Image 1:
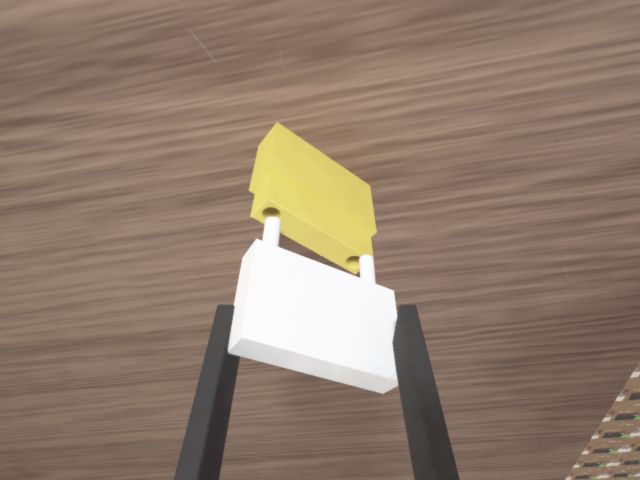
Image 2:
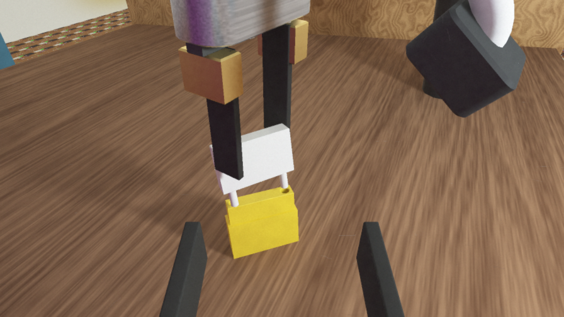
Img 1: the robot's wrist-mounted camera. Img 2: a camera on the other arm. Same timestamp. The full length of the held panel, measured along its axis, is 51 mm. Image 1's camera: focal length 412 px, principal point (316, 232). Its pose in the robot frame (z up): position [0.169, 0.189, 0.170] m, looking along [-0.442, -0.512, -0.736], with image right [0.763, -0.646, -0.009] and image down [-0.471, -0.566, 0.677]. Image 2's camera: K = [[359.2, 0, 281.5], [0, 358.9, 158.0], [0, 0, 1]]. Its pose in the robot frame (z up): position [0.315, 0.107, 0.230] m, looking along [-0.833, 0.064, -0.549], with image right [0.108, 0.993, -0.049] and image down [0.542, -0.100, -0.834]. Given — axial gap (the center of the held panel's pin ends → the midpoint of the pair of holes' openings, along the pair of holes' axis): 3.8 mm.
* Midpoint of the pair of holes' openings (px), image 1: (315, 239)
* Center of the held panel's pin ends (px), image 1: (321, 240)
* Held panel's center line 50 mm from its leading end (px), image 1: (320, 365)
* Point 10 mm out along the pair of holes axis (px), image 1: (314, 258)
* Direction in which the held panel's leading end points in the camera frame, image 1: [0.02, -0.74, 0.68]
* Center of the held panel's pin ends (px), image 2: (260, 195)
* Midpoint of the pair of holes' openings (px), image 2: (259, 196)
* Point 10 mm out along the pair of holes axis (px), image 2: (258, 186)
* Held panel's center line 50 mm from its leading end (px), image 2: (250, 138)
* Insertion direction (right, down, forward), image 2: [0.05, 0.83, 0.55]
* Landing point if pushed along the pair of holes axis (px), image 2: (260, 199)
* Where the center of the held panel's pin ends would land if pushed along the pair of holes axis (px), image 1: (321, 234)

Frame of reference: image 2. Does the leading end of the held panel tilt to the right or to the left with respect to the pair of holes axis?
Right

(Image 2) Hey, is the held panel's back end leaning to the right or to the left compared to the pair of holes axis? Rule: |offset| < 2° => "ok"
Left

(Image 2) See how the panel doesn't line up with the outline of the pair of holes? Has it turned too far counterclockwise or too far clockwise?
counterclockwise

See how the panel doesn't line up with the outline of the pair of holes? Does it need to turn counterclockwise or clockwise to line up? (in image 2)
clockwise

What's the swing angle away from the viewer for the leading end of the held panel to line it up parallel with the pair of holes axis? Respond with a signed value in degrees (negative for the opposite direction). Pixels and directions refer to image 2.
4

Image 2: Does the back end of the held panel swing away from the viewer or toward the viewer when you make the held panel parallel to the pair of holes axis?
Toward

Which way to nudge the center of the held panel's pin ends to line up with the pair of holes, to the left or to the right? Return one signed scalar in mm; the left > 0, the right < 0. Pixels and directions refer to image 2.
0.7

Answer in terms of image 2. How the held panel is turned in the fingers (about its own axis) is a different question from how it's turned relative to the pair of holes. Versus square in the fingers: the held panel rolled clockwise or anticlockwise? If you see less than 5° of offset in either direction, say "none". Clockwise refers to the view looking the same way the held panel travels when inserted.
Clockwise

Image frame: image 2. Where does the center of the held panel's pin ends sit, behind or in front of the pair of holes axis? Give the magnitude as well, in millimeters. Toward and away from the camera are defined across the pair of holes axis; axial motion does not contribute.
In front, 4.2 mm

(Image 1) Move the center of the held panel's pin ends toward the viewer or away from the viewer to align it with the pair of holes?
Away
